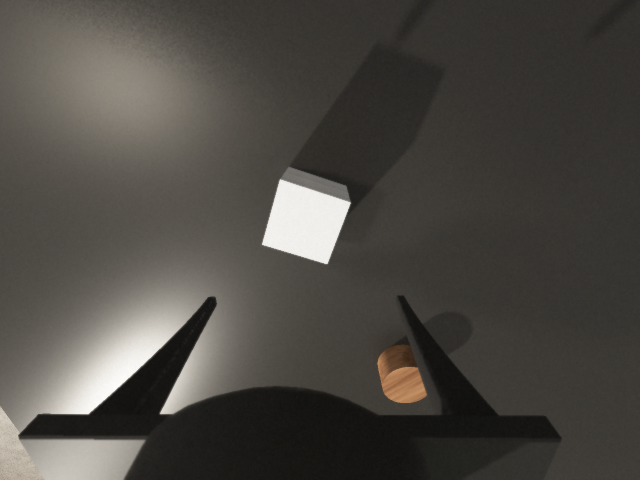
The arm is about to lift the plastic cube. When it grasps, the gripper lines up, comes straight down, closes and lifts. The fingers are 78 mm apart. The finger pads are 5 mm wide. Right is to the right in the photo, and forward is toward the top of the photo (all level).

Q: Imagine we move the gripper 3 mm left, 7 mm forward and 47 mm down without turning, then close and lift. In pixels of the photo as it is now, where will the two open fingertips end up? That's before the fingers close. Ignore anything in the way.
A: (237, 242) and (374, 241)

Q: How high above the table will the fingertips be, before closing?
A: 16 mm

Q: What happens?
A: It slips out as the fingers close.

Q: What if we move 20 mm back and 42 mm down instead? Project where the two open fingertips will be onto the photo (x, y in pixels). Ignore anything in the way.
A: (244, 286) and (377, 285)

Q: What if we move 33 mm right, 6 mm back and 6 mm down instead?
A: (293, 303) and (464, 302)
